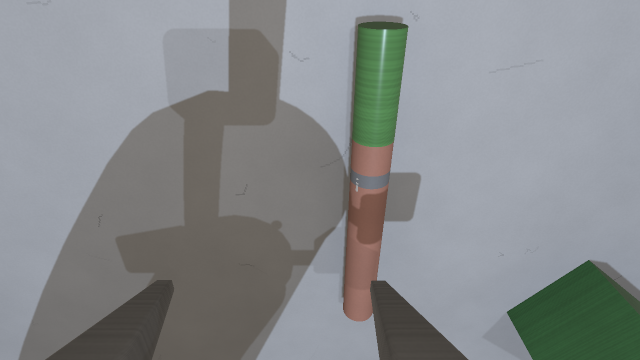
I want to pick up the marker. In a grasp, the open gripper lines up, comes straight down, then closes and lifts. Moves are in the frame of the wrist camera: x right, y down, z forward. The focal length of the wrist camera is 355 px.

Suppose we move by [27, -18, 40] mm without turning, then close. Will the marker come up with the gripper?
Yes

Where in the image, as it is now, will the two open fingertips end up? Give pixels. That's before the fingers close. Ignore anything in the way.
[271, 216] and [418, 217]
